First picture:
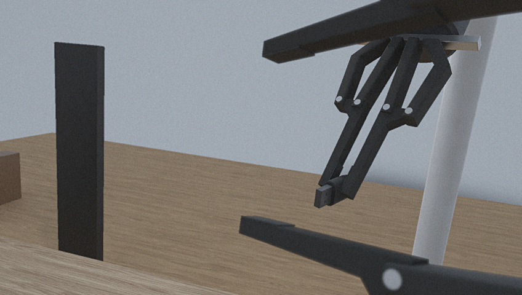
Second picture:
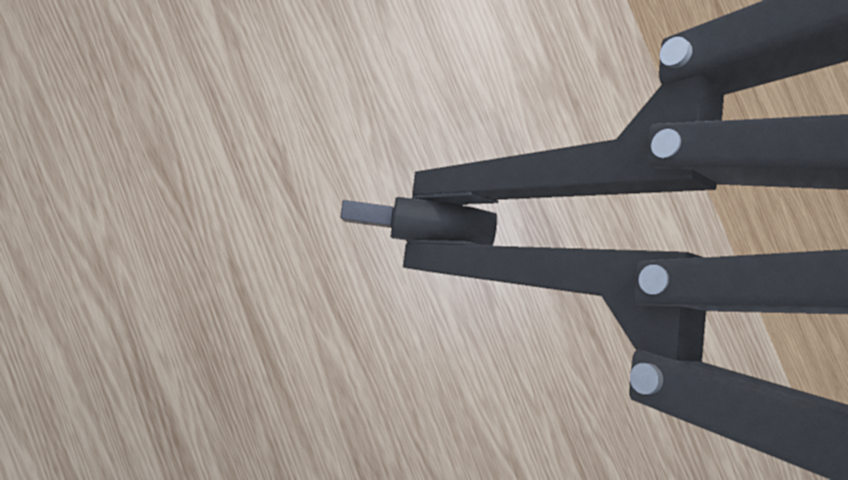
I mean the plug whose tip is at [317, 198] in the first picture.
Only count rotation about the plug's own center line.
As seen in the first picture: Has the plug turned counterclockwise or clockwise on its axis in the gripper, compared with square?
clockwise
